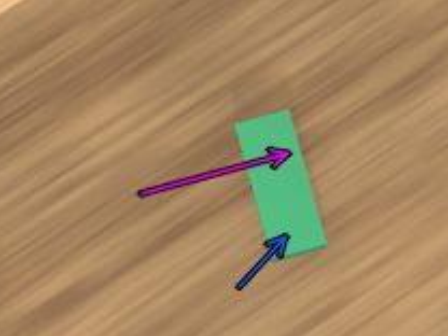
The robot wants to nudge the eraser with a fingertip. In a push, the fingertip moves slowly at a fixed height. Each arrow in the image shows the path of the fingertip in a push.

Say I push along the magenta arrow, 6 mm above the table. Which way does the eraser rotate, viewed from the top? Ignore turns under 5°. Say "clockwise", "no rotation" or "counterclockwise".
clockwise

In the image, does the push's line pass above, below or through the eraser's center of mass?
Above it

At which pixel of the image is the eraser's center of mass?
(280, 186)
